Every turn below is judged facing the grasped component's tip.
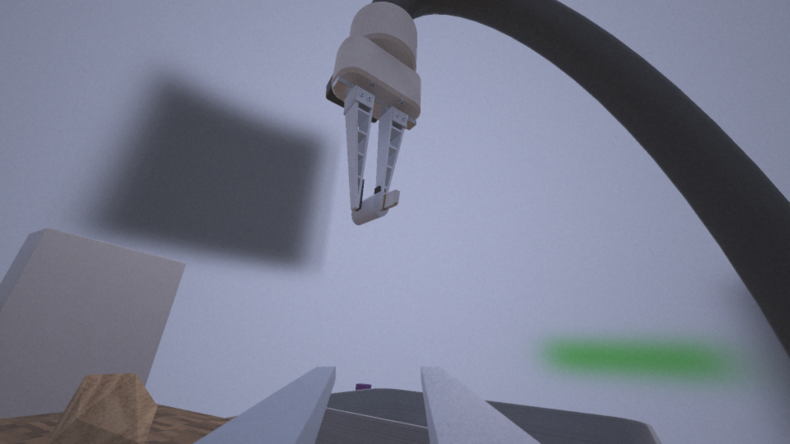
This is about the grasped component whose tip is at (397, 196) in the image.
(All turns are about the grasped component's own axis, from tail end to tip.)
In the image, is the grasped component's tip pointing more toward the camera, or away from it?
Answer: Toward
